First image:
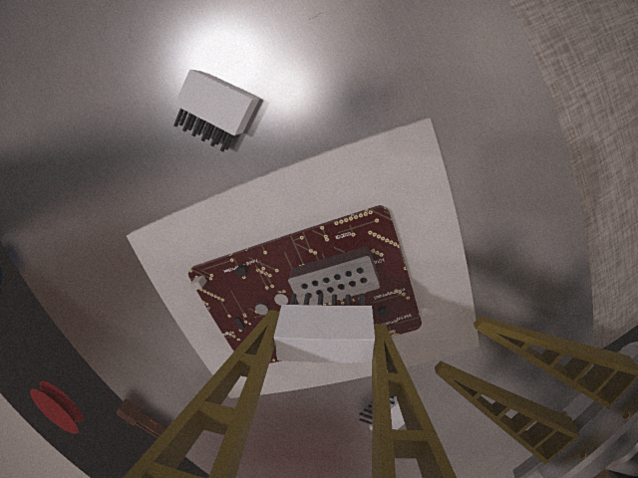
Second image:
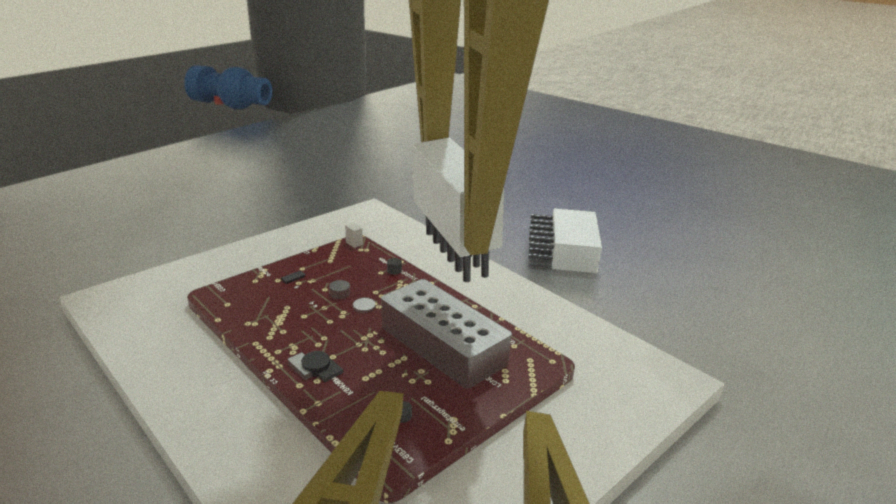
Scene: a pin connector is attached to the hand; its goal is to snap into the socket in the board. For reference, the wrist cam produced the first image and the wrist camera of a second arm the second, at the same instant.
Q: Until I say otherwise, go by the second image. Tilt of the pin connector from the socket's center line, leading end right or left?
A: Right
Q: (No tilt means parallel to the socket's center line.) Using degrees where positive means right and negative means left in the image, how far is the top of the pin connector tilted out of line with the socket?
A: -3°
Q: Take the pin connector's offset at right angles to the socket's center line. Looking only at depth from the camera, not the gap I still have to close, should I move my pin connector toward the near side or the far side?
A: Toward the near side.
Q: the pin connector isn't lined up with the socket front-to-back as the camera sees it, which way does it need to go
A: forward, toward the camera
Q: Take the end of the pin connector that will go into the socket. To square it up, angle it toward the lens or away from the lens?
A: Toward the lens
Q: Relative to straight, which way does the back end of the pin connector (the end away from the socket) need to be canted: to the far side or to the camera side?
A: Far side
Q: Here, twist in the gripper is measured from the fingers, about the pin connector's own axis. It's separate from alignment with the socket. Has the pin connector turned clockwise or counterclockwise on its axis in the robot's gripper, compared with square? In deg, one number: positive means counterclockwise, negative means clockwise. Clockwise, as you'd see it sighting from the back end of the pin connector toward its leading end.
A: +6
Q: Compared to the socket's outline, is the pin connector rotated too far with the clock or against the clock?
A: with
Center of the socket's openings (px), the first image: (333, 283)
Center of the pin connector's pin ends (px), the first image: (327, 301)
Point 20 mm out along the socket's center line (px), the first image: (330, 310)
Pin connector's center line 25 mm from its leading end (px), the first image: (324, 348)
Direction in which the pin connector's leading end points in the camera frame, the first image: [0.06, -0.46, 0.89]
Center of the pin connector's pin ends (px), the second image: (455, 253)
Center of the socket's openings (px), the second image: (444, 314)
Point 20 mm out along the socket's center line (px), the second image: (446, 252)
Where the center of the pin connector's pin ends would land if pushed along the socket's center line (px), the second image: (452, 310)
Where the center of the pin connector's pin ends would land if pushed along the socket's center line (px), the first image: (331, 277)
